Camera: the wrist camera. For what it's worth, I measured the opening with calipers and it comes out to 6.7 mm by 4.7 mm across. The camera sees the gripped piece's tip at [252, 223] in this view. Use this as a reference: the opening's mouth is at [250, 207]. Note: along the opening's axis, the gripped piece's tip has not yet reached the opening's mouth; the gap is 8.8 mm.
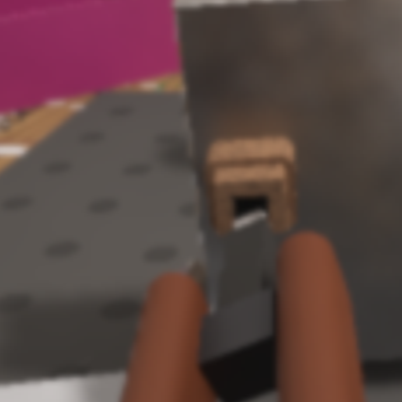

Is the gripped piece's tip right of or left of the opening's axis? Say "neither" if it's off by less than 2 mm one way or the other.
neither
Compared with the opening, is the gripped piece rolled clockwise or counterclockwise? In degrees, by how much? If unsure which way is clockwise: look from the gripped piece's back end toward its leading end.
Can't tell exactly from this view: probably between 2.0° counterclockwise and 33.0° counterclockwise. A closer look or another angle would help.
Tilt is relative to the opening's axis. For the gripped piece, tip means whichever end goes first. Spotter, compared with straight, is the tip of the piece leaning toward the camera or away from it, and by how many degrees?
Toward the camera, 3.3°
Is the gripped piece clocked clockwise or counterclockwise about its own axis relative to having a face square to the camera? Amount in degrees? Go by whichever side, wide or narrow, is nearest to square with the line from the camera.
Can't tell exactly from this view: somewhere between 14.0° counterclockwise and 46.0° counterclockwise. I'd look again from closer, or from another side.
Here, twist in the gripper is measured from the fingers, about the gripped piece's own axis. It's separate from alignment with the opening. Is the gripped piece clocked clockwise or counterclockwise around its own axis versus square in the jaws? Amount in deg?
Unclear from this view: probably between 2.0° counterclockwise and 34.0° counterclockwise. A closer look or another angle would help.
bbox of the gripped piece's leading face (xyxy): [234, 209, 270, 237]
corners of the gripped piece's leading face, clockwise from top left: [234, 221], [261, 209], [270, 225], [243, 237]
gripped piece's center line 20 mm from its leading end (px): [251, 278]
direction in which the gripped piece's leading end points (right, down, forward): [-0.01, -0.50, 0.87]
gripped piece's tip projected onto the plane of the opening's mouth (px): [253, 205]
